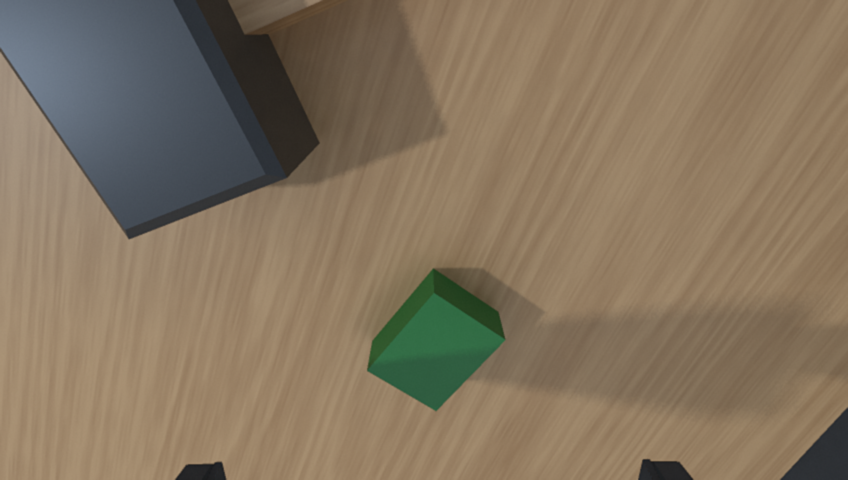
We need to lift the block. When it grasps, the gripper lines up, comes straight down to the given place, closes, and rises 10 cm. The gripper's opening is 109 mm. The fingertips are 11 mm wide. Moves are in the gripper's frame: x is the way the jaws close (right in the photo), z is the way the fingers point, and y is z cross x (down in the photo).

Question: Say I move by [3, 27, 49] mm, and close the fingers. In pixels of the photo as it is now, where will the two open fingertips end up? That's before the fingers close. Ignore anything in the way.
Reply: [296, 418] and [583, 416]

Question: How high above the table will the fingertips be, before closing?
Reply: 8 mm

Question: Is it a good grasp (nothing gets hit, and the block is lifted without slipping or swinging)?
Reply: No

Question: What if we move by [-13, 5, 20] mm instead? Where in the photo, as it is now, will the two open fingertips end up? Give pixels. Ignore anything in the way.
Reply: [213, 431] and [566, 428]
